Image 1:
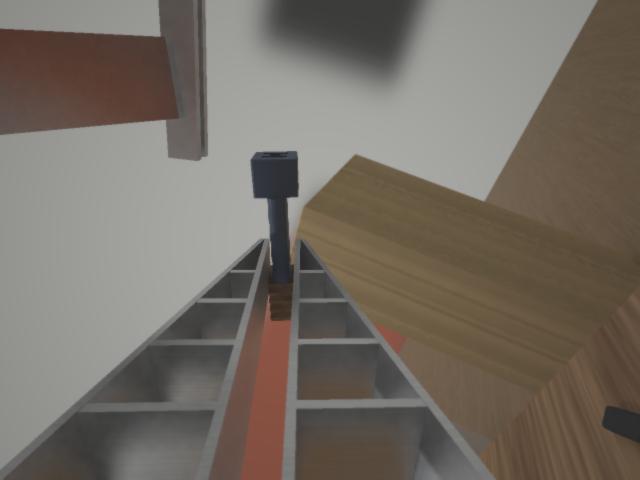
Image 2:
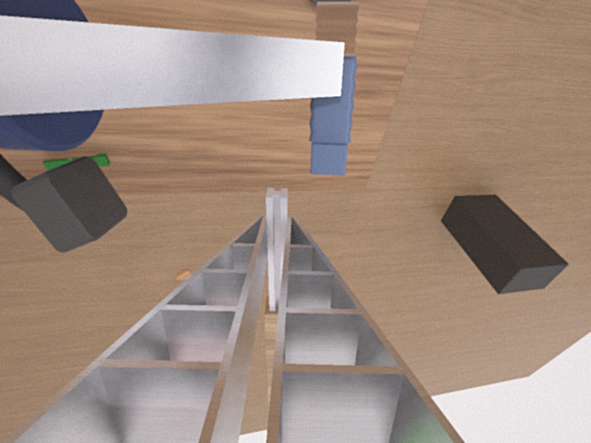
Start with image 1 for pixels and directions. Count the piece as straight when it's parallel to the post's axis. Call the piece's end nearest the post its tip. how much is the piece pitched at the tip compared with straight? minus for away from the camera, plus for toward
-2.3°
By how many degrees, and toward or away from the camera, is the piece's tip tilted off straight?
2.3 degrees, away from the camera.
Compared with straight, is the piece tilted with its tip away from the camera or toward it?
It's tilted with its tip away from the camera.
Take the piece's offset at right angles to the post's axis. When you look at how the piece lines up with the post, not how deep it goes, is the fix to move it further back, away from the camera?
No
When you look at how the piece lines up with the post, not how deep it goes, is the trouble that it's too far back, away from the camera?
Yes
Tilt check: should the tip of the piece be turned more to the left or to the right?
right
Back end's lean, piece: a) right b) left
a
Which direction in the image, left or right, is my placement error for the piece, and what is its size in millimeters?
Right, 25.3 mm
